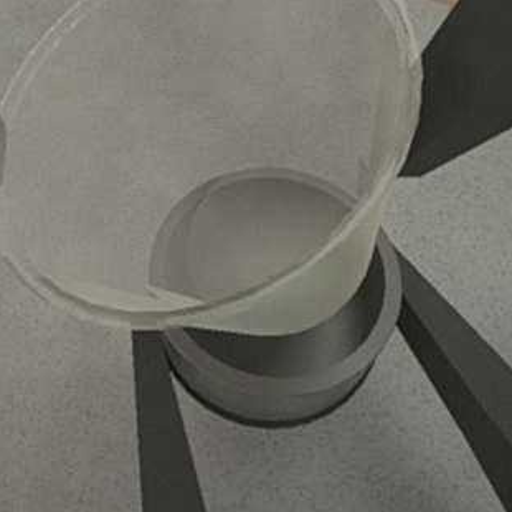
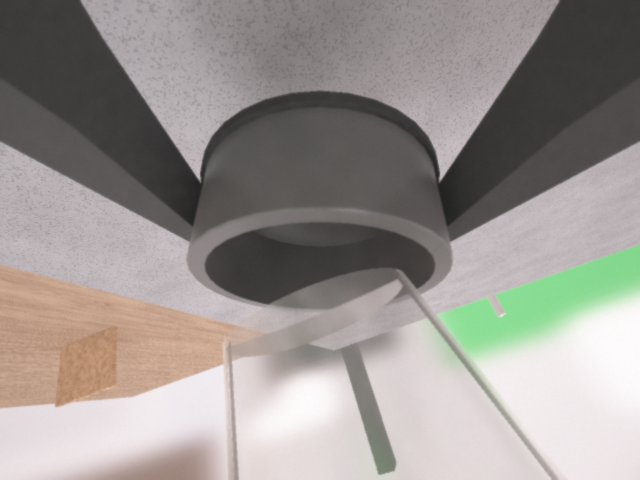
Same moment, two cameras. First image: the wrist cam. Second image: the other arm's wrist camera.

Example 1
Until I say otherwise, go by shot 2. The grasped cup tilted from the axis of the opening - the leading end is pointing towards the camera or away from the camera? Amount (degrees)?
away, 1°
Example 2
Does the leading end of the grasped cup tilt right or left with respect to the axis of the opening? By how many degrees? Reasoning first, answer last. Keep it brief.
Leading end at (318, 316)
30 mm back along its center line: (364, 436)
If it were straight, that would be at (318, 446)
The difference has a component of 46.0 px right
At about 4.31 px/mm, that's 46.0 / 4.31 = 10.7 mm
Its tail end leans asin(10.7 / 30) = 21° that way, so its leading end points left
=> left, 21°
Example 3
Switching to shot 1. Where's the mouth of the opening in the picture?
(273, 265)
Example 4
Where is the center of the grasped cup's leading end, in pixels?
(272, 237)
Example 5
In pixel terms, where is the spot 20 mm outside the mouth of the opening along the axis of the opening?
(279, 228)
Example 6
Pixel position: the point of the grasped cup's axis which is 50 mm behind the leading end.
(206, 141)
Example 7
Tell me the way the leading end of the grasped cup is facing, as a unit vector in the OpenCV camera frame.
[0.35, 0.45, 0.82]
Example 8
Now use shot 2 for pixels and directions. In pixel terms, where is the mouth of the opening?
(319, 279)
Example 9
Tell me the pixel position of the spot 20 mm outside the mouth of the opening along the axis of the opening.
(319, 354)
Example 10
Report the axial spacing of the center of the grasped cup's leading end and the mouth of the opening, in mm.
9.7 mm
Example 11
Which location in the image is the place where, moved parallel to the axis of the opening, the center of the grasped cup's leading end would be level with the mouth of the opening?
(319, 283)
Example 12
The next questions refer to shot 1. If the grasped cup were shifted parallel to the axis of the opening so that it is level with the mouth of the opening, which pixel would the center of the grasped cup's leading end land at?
(269, 254)
